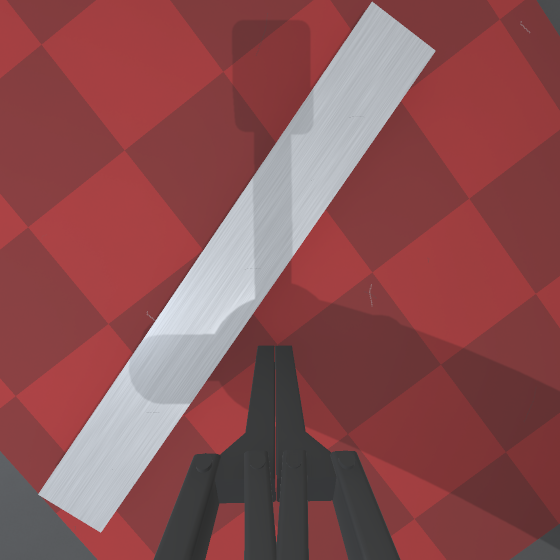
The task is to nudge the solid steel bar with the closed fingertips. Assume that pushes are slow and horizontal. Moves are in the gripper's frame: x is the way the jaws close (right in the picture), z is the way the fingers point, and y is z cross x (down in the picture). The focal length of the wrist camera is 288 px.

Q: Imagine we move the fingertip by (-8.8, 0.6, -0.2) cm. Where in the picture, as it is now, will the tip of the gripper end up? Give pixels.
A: (79, 372)

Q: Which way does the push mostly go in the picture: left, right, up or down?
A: left

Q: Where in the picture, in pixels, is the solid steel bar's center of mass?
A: (231, 280)

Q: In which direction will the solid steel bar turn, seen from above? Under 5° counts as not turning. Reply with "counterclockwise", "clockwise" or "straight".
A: clockwise
